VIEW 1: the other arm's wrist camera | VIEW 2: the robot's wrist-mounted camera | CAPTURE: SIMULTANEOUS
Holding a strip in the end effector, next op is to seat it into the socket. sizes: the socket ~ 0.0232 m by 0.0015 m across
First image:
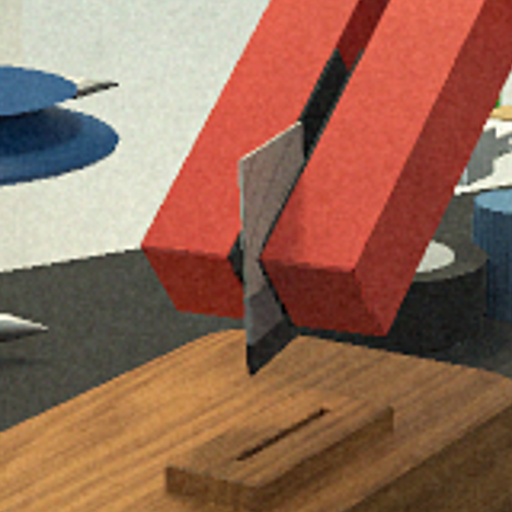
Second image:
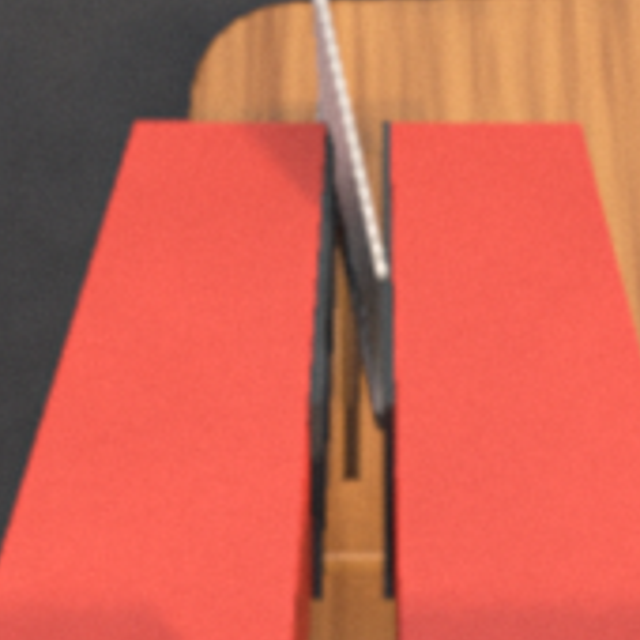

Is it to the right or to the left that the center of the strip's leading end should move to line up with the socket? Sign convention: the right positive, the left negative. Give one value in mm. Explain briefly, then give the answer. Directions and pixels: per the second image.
Lower end at (352, 292), socket at (351, 341)
Gap along the axis ≈ 11.4 mm
Pushed straight in, it lands at (362, 346)
Its miss has a component of 9.8 px to the right
Scale that way ≈ 12.12 px/mm
Offset = 9.8 / 12.12 = 0.8 mm
Final answer: -0.8
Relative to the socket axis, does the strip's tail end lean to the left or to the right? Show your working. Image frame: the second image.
Lower end at (352, 292)
20 mm back along its center line: (348, 168)
If it were straight, that would be at (330, 174)
The difference has a component of 18.9 px to the right
At about 15.13 px/mm, that's 18.9 / 15.13 = 1.2 mm
Its tail end leans asin(1.2 / 20) = 3° that way, so its lower end points to the left
Final answer: Right
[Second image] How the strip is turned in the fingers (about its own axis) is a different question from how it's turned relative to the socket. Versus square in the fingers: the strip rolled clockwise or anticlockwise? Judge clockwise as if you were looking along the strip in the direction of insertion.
Anticlockwise
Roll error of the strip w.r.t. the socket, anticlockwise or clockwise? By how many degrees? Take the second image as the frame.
11° anticlockwise
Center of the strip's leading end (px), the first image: (280, 348)
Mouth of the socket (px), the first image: (282, 433)
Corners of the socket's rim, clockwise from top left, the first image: (232, 457), (321, 407), (330, 409), (241, 460)
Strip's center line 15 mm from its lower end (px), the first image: (275, 235)
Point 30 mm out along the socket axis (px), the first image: (287, 209)
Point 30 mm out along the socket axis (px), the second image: (319, 178)
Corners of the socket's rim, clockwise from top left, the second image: (343, 215), (360, 214), (359, 478), (341, 478)
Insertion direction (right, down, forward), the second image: [0.06, 0.46, 0.88]
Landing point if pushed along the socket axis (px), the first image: (278, 431)
